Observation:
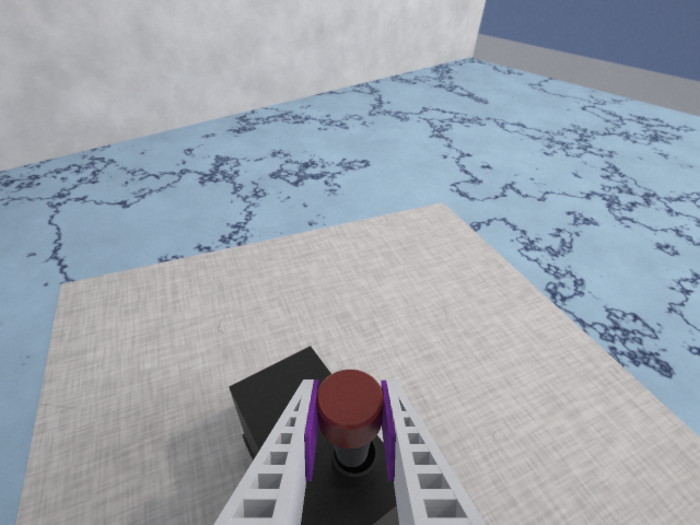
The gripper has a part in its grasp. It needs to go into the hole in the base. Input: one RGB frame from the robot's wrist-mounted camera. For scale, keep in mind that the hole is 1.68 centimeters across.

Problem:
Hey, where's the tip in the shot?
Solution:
x=352, y=451
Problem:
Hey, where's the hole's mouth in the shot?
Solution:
x=354, y=451
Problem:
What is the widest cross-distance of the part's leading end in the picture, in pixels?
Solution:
31
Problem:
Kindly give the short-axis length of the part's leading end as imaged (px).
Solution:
31
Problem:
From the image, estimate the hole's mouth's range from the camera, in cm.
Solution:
17.0 cm
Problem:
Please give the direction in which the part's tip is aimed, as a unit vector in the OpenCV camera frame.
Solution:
[0.03, 0.79, 0.61]
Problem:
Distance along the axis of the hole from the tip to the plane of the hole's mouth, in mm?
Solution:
0.3 mm
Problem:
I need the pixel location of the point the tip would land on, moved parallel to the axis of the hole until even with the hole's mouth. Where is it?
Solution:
x=352, y=451
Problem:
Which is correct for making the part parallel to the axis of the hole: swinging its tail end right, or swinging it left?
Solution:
right
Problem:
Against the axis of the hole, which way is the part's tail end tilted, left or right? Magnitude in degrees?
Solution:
2° left
